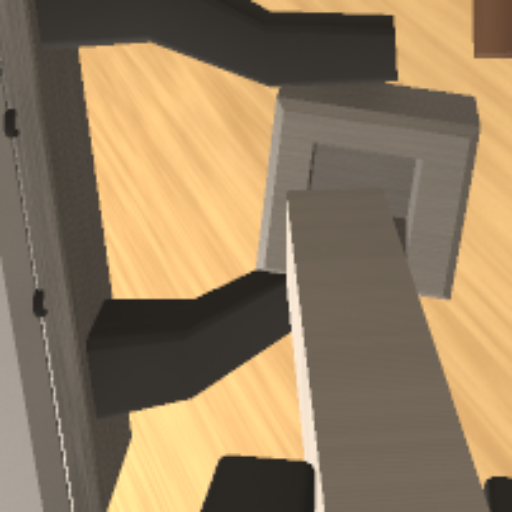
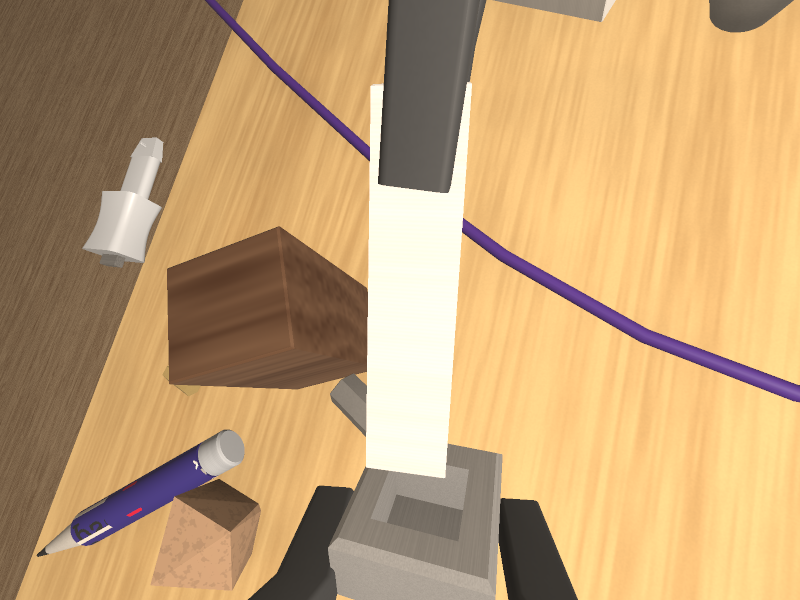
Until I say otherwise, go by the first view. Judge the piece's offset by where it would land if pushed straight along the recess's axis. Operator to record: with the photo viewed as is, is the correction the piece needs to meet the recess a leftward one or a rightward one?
Rightward
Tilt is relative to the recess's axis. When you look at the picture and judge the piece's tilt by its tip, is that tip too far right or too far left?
The tip is too far left.
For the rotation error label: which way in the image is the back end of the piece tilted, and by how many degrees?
Right, 10.3°
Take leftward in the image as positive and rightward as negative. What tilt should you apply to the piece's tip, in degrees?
-10.3°
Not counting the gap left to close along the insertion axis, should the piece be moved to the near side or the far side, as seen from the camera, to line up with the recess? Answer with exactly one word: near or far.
far
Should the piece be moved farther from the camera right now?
Yes
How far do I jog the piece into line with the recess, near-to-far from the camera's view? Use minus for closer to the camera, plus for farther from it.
+2.0 mm
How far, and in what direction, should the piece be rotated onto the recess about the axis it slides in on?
6.7 degrees clockwise
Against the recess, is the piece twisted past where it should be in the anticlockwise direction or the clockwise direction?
anticlockwise
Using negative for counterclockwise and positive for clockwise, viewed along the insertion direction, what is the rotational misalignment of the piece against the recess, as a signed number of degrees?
-6.7°
